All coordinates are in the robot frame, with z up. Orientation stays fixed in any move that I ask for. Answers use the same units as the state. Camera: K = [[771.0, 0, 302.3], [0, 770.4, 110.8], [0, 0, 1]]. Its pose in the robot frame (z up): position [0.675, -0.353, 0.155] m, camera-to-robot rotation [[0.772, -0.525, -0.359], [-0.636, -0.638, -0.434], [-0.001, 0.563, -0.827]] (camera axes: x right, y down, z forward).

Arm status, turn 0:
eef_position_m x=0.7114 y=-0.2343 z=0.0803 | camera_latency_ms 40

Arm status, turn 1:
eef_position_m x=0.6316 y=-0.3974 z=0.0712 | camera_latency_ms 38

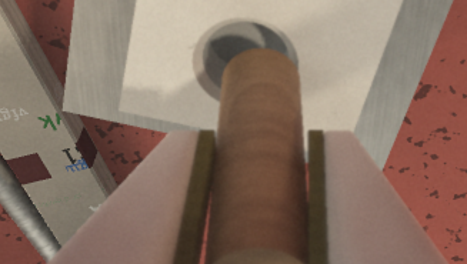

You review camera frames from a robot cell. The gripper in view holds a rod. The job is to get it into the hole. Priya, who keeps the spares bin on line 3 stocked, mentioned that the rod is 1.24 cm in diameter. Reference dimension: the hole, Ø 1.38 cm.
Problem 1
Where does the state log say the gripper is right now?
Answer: x=0.6316 y=-0.3974 z=0.0712

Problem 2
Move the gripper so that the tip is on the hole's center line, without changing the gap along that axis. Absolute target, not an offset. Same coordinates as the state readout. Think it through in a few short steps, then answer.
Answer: Now at x=0.6316 y=-0.3974 z=0.0712
Move by x=0.0001 y=0.0038 z=0.0000
x: 0.6316 + 0.0001 = 0.6317
y: -0.3974 + 0.0038 = -0.3936
z: 0.0712 + 0.0000 = 0.0712
=> x=0.6317 y=-0.3936 z=0.0712

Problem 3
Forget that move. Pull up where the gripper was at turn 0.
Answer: x=0.7114 y=-0.2343 z=0.0803
